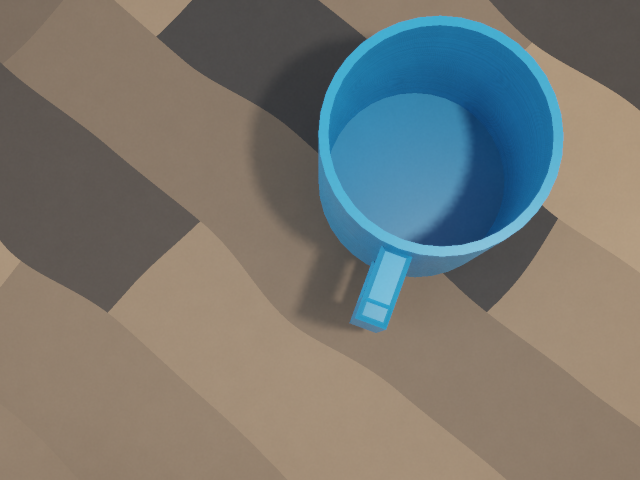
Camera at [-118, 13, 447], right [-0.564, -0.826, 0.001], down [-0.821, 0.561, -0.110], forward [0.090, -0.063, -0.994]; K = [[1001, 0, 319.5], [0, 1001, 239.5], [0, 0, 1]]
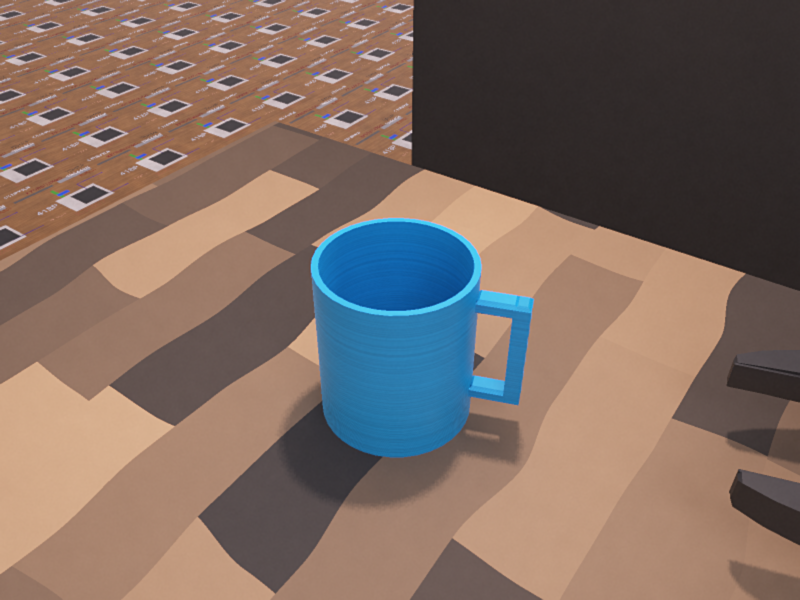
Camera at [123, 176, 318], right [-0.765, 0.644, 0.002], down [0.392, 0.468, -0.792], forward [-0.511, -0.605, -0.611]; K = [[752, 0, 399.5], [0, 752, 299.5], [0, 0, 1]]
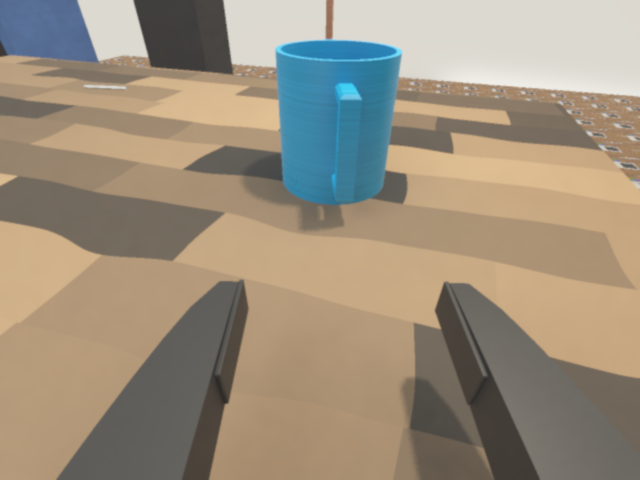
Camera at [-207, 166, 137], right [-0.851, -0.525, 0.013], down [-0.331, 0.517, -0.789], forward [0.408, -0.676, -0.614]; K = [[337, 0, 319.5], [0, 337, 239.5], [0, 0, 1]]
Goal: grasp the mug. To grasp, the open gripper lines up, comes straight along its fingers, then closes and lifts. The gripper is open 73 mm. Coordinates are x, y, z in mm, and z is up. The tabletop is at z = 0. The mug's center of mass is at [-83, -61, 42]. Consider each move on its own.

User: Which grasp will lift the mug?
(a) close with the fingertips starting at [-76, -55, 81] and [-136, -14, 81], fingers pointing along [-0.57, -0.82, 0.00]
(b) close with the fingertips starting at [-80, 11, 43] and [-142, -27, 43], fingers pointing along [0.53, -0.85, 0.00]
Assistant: (b)

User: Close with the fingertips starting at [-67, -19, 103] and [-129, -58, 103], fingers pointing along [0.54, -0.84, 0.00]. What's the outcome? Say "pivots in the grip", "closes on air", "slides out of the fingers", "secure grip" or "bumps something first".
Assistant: slides out of the fingers

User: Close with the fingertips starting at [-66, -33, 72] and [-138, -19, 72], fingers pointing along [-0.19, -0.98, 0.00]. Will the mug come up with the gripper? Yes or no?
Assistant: No
